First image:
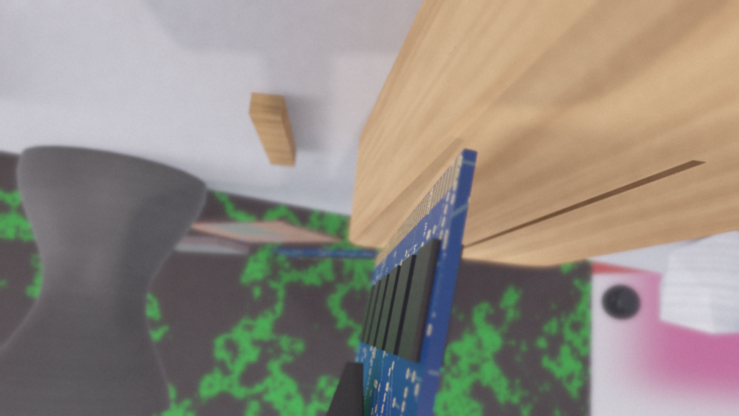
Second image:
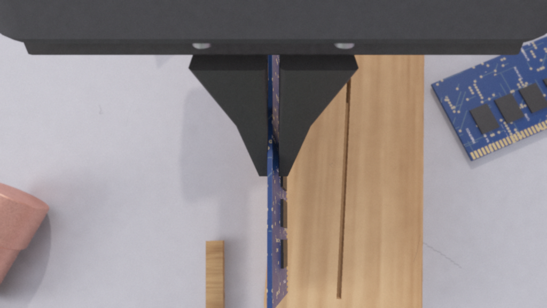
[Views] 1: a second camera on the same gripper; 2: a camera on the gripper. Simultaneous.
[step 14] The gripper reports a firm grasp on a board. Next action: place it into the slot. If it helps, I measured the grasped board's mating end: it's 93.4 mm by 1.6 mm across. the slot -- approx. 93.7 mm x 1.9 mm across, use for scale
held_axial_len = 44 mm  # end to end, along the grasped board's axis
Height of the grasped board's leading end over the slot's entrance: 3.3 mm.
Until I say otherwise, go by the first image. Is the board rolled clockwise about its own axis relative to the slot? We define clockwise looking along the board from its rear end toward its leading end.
no
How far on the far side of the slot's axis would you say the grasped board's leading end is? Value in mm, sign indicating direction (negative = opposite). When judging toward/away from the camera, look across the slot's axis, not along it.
-9.0
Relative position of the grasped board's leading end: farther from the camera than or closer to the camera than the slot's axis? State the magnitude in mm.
closer, 9.0 mm
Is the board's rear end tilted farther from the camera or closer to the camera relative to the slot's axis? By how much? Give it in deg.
closer, 2 degrees
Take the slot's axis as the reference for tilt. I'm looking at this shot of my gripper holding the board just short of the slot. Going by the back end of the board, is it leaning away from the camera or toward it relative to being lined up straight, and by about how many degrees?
Toward the camera, 2°
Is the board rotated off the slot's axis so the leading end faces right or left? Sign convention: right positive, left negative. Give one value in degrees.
+6
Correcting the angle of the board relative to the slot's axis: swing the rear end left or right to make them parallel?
right
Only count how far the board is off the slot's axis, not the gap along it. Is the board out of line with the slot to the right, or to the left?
left
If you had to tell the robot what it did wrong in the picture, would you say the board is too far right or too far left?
I'd say it's too far left.
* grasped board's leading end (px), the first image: [405, 225]
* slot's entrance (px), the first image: [525, 224]
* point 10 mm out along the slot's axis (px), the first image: [524, 274]
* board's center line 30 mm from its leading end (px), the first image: [374, 384]
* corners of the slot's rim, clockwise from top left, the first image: [452, 250], [680, 164], [694, 166], [458, 251]
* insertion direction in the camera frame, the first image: [0.09, -0.97, 0.21]
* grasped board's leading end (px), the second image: [285, 174]
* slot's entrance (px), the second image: [344, 182]
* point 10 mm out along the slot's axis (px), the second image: [347, 179]
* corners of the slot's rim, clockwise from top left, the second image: [346, 82], [351, 82], [341, 293], [336, 293]
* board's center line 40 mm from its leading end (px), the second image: [271, 154]
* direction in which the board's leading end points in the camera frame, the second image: [0.14, 0.21, 0.97]
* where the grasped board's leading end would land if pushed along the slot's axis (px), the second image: [285, 175]
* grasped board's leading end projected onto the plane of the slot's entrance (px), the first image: [407, 208]
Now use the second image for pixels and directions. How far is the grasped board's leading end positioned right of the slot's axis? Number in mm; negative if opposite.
-24.9
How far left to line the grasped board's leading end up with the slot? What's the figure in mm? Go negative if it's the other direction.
-24.9
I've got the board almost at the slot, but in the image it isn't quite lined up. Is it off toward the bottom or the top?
top
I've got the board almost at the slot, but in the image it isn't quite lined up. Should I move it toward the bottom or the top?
bottom
